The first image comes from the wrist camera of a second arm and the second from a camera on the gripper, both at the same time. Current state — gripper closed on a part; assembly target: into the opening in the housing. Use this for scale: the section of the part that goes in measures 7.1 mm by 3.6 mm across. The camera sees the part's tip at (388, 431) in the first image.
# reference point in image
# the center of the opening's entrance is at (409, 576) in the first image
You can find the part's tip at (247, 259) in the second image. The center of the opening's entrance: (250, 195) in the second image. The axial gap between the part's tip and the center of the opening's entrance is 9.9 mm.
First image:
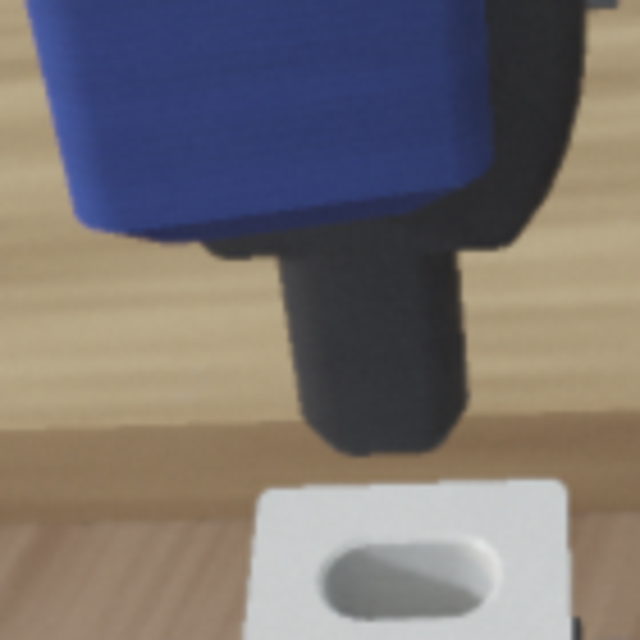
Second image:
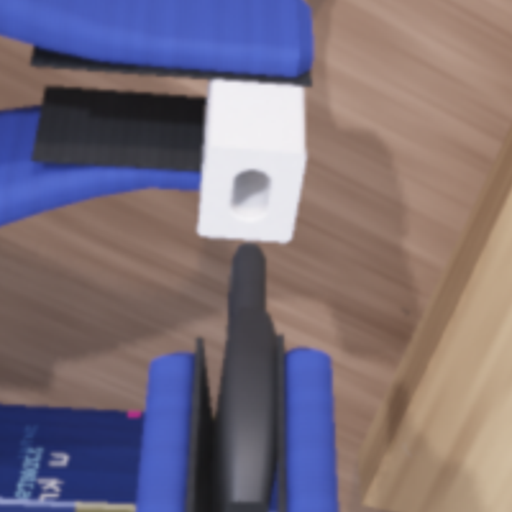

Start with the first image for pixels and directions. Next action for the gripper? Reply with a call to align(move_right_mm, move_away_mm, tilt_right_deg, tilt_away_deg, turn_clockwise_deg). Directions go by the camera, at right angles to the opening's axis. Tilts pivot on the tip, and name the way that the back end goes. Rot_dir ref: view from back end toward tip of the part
align(0.3, 0.2, 0, 0, 0)
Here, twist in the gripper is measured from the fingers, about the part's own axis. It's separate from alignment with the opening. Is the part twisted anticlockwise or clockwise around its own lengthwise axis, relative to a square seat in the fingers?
Clockwise
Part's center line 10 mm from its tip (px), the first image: (368, 258)
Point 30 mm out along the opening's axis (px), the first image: (355, 49)
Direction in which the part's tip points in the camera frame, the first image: [0.01, 0.75, 0.66]
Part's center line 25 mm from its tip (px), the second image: (243, 462)
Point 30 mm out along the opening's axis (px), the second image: (246, 419)
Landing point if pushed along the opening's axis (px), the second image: (249, 193)
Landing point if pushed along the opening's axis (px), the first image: (403, 580)
